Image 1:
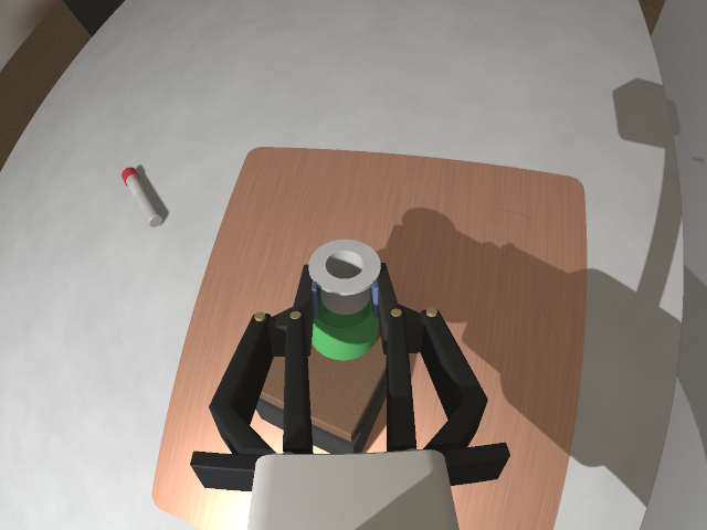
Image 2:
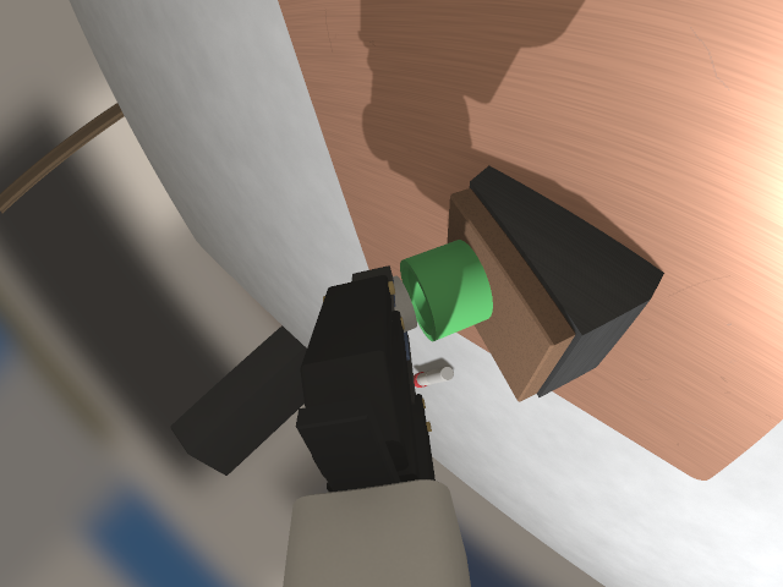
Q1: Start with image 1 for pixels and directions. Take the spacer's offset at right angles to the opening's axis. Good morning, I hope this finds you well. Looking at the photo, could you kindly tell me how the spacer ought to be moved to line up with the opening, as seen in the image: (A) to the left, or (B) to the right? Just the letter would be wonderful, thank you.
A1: A
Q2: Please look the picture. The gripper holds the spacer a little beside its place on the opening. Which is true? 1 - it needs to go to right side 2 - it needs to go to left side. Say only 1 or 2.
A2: 2
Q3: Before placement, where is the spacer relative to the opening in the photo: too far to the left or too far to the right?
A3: It's too far to the right.
